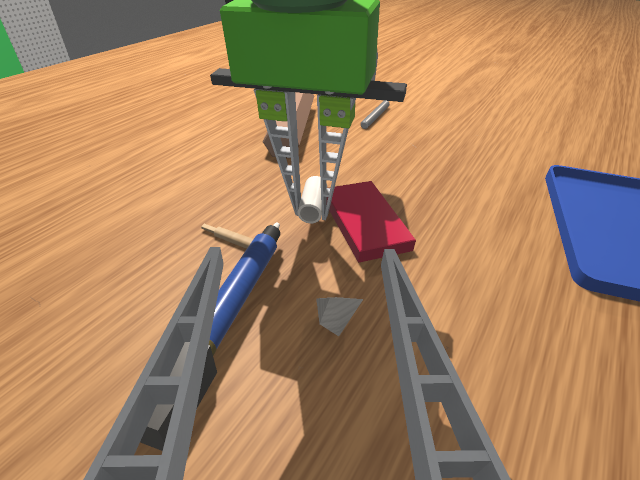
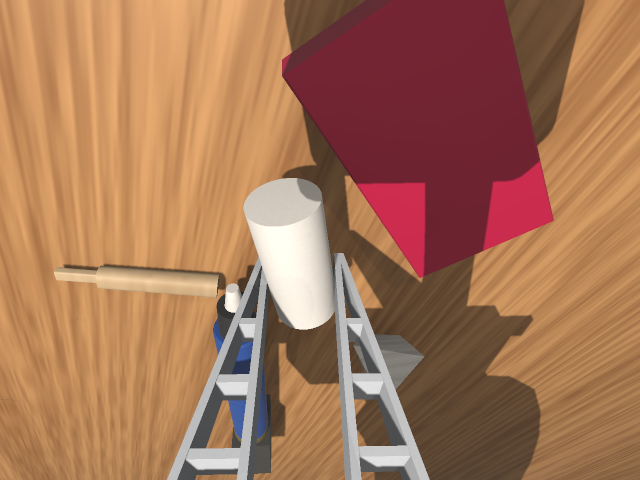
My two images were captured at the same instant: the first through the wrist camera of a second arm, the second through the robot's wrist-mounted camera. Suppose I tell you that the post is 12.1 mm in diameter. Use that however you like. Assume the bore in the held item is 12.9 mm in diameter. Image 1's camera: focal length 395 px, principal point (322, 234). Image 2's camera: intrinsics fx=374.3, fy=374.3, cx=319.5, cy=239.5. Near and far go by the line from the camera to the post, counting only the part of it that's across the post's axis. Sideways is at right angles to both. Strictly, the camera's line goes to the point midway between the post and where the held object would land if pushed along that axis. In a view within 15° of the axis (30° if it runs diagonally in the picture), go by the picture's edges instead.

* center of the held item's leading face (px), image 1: (309, 214)
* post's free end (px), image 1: (277, 224)
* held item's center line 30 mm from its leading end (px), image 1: (315, 189)
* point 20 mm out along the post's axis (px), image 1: (288, 208)
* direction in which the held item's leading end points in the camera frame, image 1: [-0.12, 0.64, -0.76]
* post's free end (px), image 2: (232, 288)
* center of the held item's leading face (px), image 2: (306, 304)
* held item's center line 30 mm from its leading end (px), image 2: (287, 219)
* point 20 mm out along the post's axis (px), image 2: (225, 238)
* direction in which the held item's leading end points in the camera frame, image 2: [0.12, 0.73, 0.68]
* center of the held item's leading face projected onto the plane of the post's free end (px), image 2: (305, 316)
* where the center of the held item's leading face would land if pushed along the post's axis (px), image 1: (306, 219)
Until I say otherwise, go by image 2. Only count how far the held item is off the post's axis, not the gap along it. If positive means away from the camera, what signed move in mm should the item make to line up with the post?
+11.8 mm
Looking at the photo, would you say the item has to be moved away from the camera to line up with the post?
Yes
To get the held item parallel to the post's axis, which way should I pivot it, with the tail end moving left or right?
right
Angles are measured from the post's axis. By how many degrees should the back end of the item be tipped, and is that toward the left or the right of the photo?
11°, toward the right.
